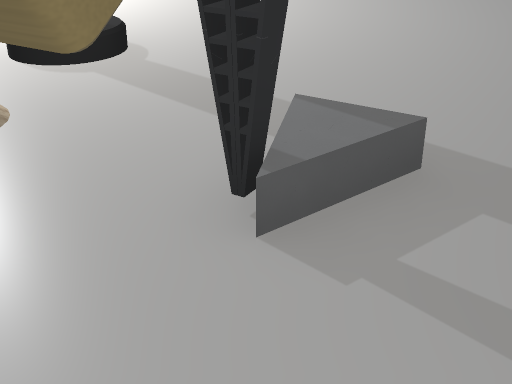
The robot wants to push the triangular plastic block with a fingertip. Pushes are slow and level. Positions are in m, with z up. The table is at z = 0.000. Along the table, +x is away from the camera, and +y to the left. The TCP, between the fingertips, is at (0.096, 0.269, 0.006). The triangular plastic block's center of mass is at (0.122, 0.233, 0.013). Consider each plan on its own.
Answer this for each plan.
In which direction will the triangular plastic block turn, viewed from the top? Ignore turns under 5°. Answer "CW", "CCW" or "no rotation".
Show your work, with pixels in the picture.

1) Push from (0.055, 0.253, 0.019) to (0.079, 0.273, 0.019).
Center of mass: (328, 151)
Path: (289, 210) to (235, 180)
Looking along the push, its line passes 0.058 m left of the center of mass.
Pushing on the left turns it clockwise.
Answer: CW

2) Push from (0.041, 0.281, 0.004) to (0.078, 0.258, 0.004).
Center of mass: (328, 151)
Path: (209, 268) to (272, 215)
Looking along the push, its line passes 0.001 m right of the center of mass.
That leaves almost no lever to turn it.
Answer: no rotation

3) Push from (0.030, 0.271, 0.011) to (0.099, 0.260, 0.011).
Center of mass: (328, 151)
Path: (238, 270) to (268, 177)
Looking along the push, its line passes 0.023 m left of the center of mass.
Pushing on the left turns it clockwise.
Answer: CW
